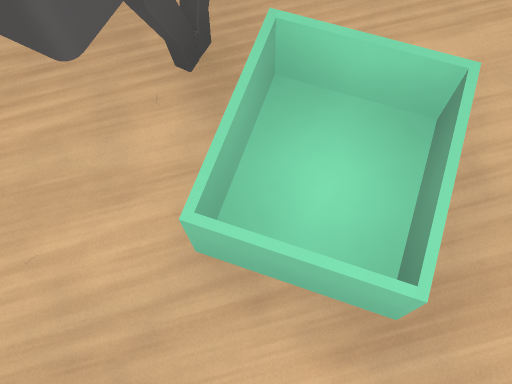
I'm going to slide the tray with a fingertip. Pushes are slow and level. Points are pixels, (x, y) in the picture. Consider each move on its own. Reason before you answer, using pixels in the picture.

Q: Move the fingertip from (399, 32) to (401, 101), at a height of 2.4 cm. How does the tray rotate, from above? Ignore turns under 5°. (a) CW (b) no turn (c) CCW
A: Center of mass: (330, 166)
Looking along the push, its line passes 2.7 cm left of the center of mass.
Pushing on the left turns it clockwise.
Answer: a

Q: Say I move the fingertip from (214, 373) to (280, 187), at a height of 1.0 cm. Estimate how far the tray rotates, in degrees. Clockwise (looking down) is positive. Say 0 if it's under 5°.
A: Center of mass: (330, 166)
Looking along the push, its line passes 1.7 cm left of the center of mass.
Pushing on the left turns it clockwise.
Answer: 20

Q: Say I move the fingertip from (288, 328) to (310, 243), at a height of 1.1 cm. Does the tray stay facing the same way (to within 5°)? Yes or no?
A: Center of mass: (330, 166)
The line of the push goes through the center of mass.
That leaves almost no lever to turn it.
Answer: Yes

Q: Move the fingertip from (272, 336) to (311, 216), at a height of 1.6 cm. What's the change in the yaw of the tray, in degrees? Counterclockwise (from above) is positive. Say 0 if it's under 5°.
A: Center of mass: (330, 166)
Looking along the push, its line passes 0.1 cm left of the center of mass.
That leaves almost no lever to turn it.
Answer: 0
